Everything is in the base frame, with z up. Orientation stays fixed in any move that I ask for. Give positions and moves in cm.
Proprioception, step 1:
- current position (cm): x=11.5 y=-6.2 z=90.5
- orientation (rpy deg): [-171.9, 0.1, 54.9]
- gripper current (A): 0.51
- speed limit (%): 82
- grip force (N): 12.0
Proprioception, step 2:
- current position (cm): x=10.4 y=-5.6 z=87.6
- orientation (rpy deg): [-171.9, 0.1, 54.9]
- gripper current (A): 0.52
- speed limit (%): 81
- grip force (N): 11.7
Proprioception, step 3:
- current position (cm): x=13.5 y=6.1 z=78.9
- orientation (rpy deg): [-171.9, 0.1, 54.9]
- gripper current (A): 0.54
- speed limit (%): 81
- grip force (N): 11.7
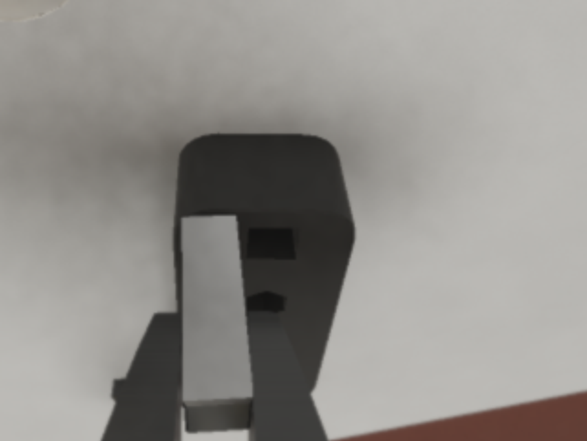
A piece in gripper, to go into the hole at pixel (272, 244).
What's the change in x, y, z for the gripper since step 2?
x=3.1 y=11.7 z=-8.7
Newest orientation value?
[-171.9, 0.1, 54.9]
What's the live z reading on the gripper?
78.9 cm
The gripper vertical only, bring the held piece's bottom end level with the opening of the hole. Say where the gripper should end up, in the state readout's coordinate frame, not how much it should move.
x=13.5 y=6.1 z=78.7
